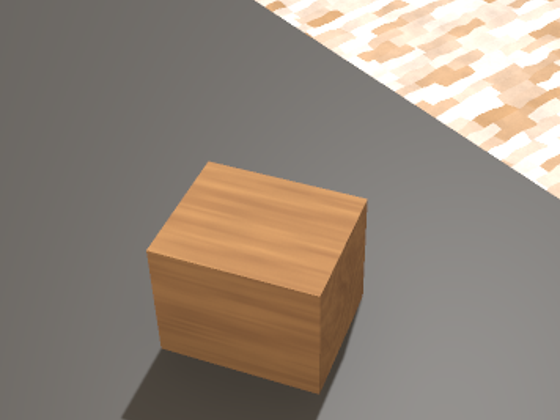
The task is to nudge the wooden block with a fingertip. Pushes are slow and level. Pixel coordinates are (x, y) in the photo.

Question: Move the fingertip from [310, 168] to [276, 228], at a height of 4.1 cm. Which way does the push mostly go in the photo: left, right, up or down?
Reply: down

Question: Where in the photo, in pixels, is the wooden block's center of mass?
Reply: [262, 274]

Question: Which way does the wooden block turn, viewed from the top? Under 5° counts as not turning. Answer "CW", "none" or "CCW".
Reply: none
